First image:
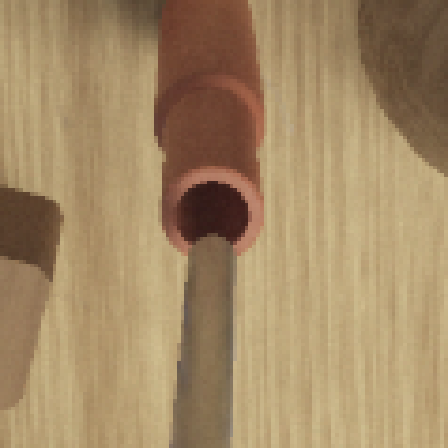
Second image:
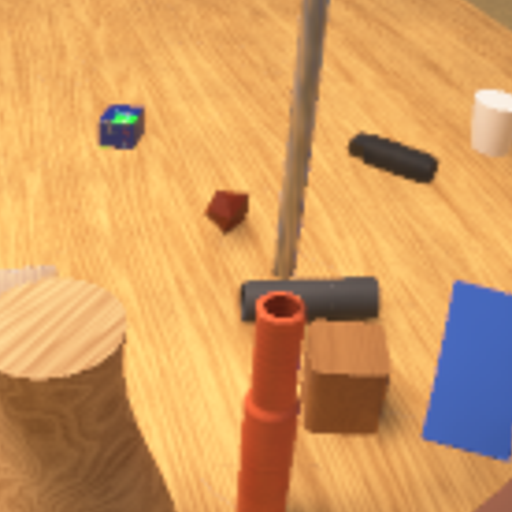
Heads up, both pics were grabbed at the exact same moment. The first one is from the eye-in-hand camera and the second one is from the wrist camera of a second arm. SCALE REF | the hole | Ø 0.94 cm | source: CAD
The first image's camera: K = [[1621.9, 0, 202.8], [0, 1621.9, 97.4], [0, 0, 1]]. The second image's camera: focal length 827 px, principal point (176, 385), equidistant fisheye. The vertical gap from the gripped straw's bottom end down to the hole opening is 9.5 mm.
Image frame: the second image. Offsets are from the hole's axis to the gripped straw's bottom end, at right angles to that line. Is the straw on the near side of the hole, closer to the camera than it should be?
No

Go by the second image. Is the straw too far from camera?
Yes

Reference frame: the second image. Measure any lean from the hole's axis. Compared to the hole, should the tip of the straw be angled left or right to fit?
Right.

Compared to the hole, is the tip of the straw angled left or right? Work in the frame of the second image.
Left.

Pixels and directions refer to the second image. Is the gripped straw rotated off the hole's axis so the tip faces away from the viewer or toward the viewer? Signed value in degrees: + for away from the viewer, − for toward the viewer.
-1
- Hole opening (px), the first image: (212, 216)
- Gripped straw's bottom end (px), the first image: (212, 258)
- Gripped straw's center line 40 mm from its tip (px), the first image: (202, 430)
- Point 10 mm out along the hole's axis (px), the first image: (213, 248)
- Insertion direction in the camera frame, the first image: [-0.01, -0.32, 0.95]
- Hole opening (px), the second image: (281, 306)
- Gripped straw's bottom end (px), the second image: (283, 272)
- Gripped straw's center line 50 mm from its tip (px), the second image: (306, 85)
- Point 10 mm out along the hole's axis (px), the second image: (284, 274)
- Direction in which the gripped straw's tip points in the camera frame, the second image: [-0.03, 0.73, 0.69]
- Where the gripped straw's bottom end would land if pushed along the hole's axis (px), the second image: (280, 302)
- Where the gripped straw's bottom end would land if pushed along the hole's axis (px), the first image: (211, 227)

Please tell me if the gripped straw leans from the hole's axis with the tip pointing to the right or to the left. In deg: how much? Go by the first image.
Right, 2°
